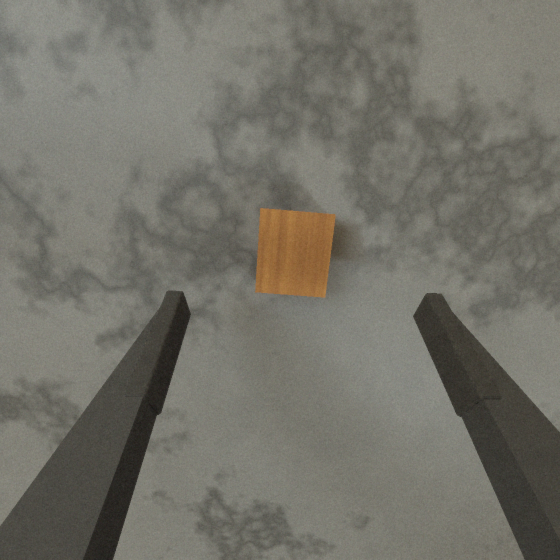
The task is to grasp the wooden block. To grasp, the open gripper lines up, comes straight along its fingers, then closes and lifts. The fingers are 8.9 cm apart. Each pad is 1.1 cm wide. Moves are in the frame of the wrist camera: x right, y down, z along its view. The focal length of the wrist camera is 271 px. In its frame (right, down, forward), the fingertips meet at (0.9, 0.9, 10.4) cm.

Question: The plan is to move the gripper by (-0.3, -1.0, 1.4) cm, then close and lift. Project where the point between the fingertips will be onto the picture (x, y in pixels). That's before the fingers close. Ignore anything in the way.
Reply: (294, 279)

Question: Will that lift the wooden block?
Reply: Yes

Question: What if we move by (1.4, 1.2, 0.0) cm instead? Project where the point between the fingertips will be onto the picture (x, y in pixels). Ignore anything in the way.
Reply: (338, 333)

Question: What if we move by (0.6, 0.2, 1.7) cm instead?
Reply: (313, 305)
